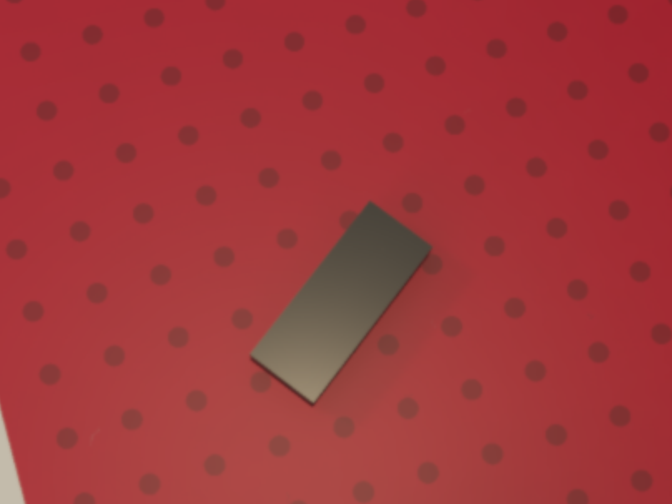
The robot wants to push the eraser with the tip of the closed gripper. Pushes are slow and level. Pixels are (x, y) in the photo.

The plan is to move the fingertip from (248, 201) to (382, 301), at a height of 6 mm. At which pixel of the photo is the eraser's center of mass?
(341, 304)

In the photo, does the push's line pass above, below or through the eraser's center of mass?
Above it

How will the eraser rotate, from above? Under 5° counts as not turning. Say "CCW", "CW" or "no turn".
CW
